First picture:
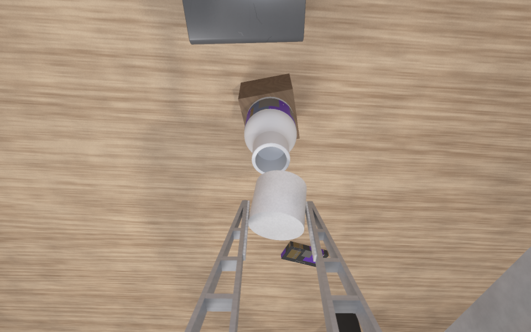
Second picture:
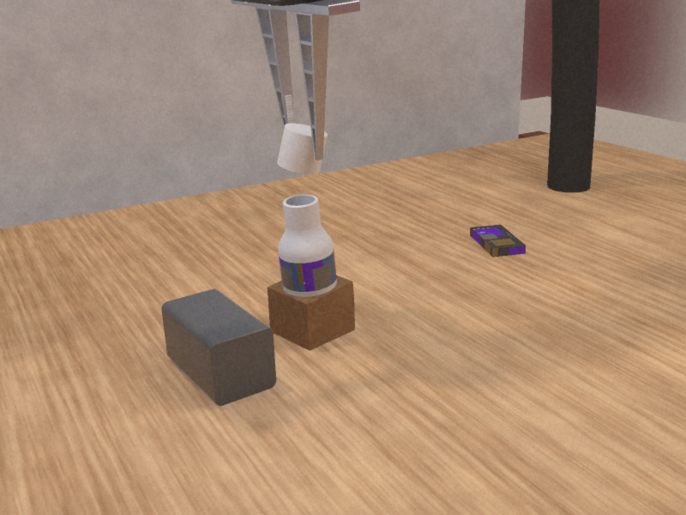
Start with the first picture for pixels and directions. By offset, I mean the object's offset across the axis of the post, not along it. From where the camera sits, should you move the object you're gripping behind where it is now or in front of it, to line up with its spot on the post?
In front
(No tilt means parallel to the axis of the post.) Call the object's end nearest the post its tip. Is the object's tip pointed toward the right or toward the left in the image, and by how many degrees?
Toward the right, 9°
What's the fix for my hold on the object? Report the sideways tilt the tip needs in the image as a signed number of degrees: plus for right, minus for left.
-9°
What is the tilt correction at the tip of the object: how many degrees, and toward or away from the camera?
16° away from the camera
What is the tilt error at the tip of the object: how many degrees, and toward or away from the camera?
16° toward the camera
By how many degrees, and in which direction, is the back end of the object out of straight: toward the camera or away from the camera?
16°, away from the camera
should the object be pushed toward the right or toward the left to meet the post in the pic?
toward the left
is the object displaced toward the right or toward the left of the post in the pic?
toward the right
